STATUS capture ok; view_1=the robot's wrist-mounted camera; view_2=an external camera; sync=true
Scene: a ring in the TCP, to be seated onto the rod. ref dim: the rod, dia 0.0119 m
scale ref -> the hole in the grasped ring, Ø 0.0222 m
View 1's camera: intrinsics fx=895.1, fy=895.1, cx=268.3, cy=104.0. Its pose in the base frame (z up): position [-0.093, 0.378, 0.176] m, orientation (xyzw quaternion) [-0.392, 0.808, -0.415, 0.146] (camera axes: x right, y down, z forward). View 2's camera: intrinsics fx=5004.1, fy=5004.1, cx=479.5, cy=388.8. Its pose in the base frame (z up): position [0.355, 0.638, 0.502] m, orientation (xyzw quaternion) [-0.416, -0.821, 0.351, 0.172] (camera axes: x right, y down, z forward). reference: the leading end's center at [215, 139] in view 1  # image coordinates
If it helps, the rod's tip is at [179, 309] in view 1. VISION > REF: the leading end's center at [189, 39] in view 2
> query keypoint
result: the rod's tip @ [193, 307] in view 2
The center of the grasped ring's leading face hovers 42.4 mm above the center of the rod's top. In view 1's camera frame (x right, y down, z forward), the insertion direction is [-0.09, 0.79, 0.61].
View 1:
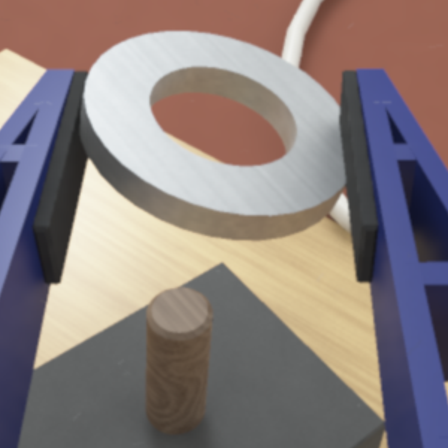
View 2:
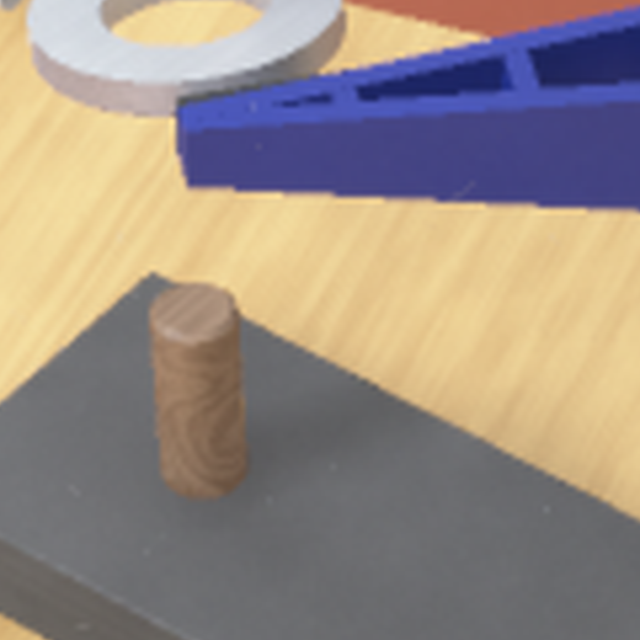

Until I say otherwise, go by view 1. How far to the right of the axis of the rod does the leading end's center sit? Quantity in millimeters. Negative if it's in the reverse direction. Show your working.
Leading end at [215, 139], rod at [179, 309]
Gap along the axis ≈ 42.4 mm
Pushed straight on, it lands at [202, 321]
Its miss has a component of 23.5 px to the right
Scale that way ≈ 5.62 px/mm
Offset = 23.5 / 5.62 = 4.2 mm
Answer: 4.2
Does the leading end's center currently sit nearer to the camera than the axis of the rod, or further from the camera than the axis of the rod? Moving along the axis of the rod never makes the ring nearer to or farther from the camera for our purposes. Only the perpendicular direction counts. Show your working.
View 1: leading end at [215, 139], rod at [179, 309]
View 2: leading end at [189, 39], rod at [193, 307]
Let g be the gap along the axis, d the offset away from view 1's camera, and s the offset to the right in view 1
s ≈ 4.2 mm
In view 1 it looks 24.7 mm out along the axis: 0.63 g + 0.78 d - 0.02 s = 24.7
In view 2 it looks 34.2 mm out along the axis: 0.73 g - 0.11 d + 0.67 s = 34.2
Solving: g = 42.6 mm, d = -2.6 mm
Answer: Nearer
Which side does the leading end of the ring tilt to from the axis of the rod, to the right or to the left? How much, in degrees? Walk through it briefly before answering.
Leading end at [215, 139]
10 mm back along its center line: [233, 87]
If it were straight, that would be at [219, 86]
The difference has a component of 14.5 px to the right
At about 7.06 px/mm, that's 14.5 / 7.06 = 2.1 mm
Its top leans asin(2.1 / 10) = 12° that way, so its leading end points to the left
Answer: 12° left
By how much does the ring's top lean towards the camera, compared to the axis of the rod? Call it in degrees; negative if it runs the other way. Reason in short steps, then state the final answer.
Leading end at [215, 139]
10 mm back along its center line: [233, 87]
If it were straight, that would be at [219, 86]
The difference has a component of 0.5 px further from the camera
At about 4.24 px/mm, that's 0.5 / 4.24 = 0.1 mm
Its top leans asin(0.1 / 10) = 1° that way, so its leading end points nearer to the camera
Answer: -1
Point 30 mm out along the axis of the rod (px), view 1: [185, 188]
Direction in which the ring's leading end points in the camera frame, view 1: [-0.29, 0.76, 0.58]
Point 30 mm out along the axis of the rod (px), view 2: [181, 137]
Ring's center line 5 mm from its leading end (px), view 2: [185, 5]
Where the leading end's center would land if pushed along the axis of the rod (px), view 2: [205, 283]
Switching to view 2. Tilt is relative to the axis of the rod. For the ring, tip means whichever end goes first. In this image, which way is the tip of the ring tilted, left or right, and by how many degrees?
Right, 3 degrees
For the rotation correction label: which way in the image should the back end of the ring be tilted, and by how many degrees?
Right, 3°
